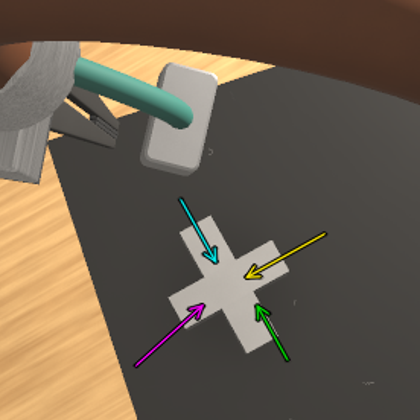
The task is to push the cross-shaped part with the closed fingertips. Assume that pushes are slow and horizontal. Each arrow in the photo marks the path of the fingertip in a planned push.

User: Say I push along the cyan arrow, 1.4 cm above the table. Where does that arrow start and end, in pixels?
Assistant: From (180, 199) to (215, 261)

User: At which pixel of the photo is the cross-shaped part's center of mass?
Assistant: (228, 286)

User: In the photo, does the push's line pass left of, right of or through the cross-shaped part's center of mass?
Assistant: Through it

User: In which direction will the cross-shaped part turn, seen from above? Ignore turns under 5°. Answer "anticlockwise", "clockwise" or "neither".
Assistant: neither
